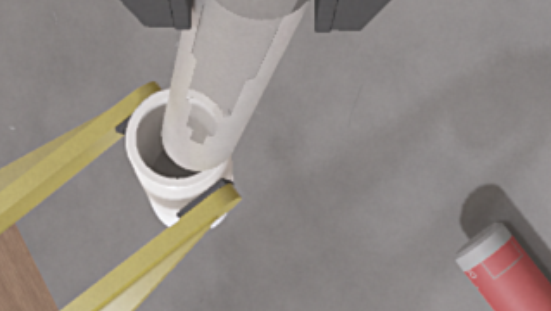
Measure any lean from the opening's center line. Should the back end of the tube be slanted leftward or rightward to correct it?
It should be slanted leftward.
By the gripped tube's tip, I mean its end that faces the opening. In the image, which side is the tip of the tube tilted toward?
Left
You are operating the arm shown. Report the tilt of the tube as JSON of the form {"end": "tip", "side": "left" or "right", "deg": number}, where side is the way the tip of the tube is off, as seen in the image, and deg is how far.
{"end": "tip", "side": "left", "deg": 8}
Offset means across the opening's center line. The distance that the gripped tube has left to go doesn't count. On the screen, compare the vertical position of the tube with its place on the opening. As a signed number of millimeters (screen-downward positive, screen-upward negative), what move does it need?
-2.7 mm
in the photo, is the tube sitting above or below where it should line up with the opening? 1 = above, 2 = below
2
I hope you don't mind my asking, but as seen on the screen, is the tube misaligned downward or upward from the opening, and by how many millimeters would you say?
Downward, 2.7 mm
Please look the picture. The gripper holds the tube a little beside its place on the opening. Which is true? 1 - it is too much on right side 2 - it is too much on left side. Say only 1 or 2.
1
